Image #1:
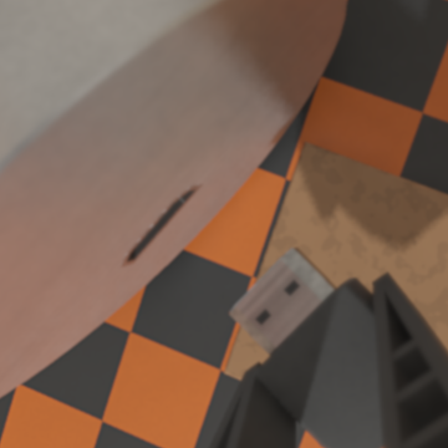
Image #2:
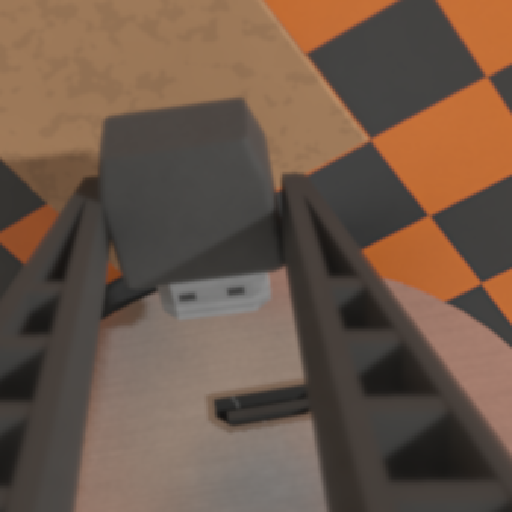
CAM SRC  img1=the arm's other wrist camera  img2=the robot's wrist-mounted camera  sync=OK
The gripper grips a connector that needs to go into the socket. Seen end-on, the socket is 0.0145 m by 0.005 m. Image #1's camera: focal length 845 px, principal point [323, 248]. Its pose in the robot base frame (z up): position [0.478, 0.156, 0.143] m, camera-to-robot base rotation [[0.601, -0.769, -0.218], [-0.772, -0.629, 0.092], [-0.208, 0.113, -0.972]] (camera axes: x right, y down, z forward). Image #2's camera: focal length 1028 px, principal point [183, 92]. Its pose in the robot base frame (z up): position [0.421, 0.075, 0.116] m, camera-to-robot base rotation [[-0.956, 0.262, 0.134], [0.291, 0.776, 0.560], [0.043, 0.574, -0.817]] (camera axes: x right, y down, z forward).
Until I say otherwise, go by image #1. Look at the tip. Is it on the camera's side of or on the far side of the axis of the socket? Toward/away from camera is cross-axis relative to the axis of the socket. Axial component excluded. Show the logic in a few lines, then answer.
Image #1: tip at [260, 280], socket at [158, 226]
Image #2: tip at [217, 303], socket at [267, 405]
Let g be the gap along the axis, d the offset away from image #1's camera, and s the offset downward in image #1
s ≈ -5.0 mm
In image #1 it looks 16.2 mm out along the axis: 0.97 g + 0.23 d = 16.2
In image #2 it looks 13.8 mm out along the axis: 0.61 g + 0.72 d - 0.32 s = 13.8
Solving: g = 15.9 mm, d = 3.5 mm
Answer: Far side
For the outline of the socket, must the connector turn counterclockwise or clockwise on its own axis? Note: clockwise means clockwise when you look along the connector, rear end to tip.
Counterclockwise
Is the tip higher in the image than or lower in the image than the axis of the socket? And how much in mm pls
5.0 mm higher
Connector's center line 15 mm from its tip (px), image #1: [331, 352]
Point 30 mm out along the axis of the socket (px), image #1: [305, 372]
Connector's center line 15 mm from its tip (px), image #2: [196, 220]
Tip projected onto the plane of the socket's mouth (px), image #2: [238, 380]
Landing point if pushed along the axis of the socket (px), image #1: [186, 206]
